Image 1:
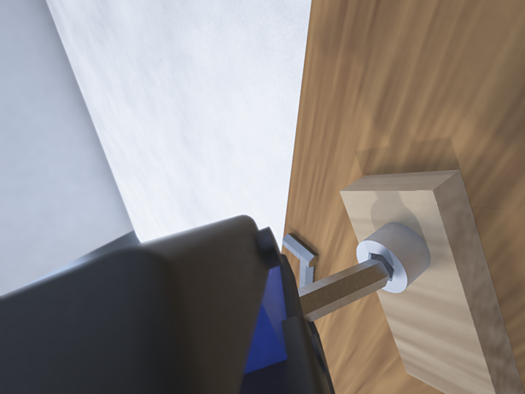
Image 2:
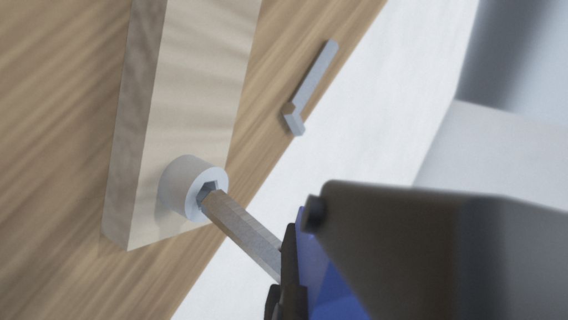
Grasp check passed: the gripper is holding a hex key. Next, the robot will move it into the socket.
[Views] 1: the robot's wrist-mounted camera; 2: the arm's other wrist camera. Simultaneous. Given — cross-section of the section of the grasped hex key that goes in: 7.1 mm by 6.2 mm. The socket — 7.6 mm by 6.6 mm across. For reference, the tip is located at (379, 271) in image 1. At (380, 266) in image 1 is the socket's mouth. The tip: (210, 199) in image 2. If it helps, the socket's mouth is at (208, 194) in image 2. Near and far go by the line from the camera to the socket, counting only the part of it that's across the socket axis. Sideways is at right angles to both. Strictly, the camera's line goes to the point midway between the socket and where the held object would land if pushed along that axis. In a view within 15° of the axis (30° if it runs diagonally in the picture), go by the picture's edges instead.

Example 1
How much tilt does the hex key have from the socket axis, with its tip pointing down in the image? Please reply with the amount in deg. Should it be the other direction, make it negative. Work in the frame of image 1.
11
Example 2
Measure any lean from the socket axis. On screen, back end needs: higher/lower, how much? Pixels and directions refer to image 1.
Lower, 11°
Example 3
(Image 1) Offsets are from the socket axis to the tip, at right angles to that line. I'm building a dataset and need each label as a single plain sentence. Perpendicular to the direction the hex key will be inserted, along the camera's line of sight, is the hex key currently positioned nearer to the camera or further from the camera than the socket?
It is positioned nearer to the camera.
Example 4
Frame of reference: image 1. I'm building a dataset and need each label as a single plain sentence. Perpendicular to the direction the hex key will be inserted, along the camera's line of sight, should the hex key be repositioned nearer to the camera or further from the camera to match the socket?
It should be repositioned further from the camera.
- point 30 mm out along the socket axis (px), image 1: (289, 341)
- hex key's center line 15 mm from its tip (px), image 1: (332, 292)
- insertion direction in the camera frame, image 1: [0.79, -0.43, 0.44]
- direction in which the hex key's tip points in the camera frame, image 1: [0.86, -0.20, 0.47]
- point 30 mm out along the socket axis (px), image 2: (312, 249)
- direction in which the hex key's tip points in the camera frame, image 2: [-0.74, -0.54, 0.39]
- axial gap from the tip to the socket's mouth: 2.0 mm
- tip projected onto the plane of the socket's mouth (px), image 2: (204, 196)
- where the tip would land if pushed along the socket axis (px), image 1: (384, 267)
